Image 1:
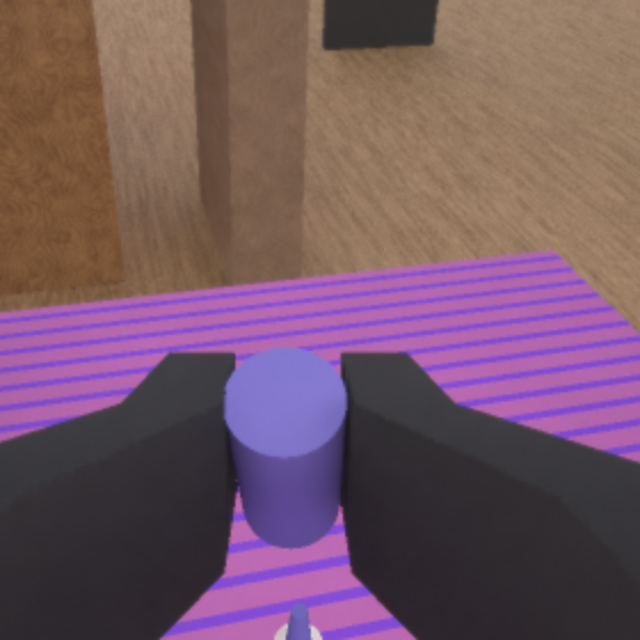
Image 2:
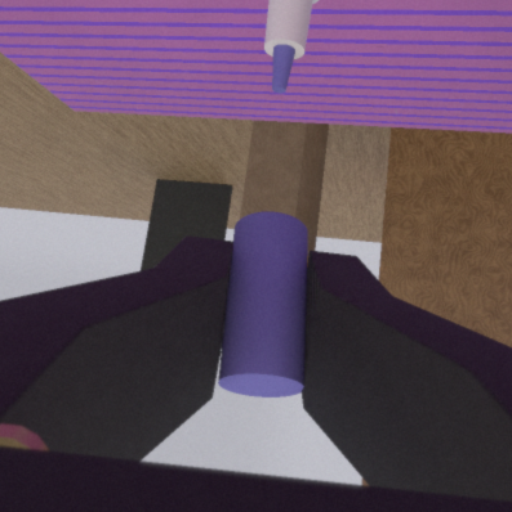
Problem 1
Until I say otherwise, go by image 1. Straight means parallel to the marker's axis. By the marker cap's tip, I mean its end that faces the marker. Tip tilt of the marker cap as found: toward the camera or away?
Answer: As found, the tip is tilted 20° away from the camera.
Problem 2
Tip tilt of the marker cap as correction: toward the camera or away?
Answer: As correction, the tip should be tilted 20° toward the camera.
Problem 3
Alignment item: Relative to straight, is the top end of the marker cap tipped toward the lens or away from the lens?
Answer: The top end is tipped 20° toward the lens.
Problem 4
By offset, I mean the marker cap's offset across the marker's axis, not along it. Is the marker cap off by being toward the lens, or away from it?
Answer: Toward the lens, 3.4 mm.
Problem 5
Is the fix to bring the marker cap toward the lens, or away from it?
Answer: Away from the lens, 3.4 mm.
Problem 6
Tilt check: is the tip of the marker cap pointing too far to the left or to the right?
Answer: right
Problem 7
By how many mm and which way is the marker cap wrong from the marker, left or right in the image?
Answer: 1.9 mm left
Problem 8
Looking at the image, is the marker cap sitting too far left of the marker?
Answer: Yes
